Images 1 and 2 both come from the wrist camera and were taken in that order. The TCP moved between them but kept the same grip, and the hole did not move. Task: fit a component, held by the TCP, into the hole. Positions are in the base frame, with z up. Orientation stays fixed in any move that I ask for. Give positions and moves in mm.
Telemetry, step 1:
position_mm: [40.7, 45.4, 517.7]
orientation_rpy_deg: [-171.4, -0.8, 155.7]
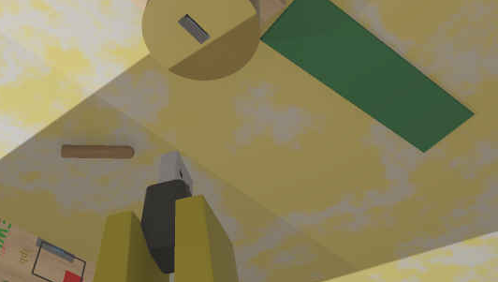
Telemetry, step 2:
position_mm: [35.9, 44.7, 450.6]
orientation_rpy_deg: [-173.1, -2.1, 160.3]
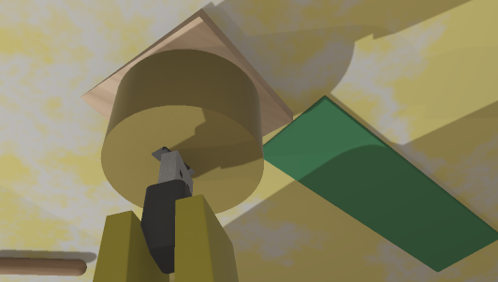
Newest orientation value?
[-173.1, -2.1, 160.3]
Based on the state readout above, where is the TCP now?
[35.9, 44.7, 450.6]
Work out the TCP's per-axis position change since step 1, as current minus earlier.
[-4.8, -0.7, -67.1]
